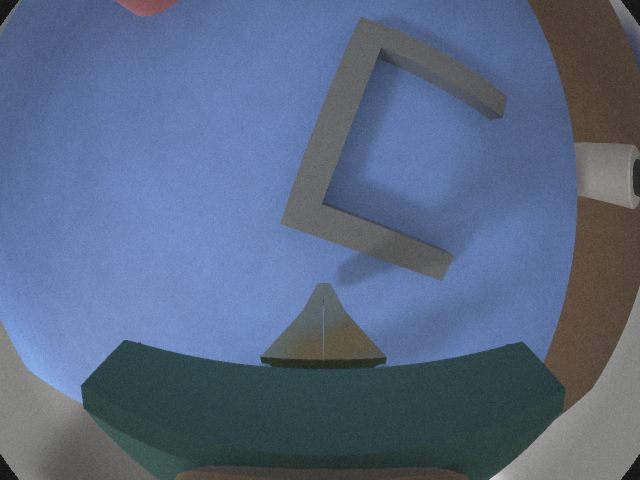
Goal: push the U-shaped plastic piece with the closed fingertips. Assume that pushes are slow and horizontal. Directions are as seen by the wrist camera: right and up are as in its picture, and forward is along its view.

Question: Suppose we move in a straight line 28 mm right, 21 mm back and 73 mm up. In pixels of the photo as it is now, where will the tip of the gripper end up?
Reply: (372, 171)

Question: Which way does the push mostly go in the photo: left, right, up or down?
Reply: up

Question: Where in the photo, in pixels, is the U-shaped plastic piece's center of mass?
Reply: (387, 136)

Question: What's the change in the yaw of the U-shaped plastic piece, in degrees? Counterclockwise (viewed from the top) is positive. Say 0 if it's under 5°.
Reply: 0
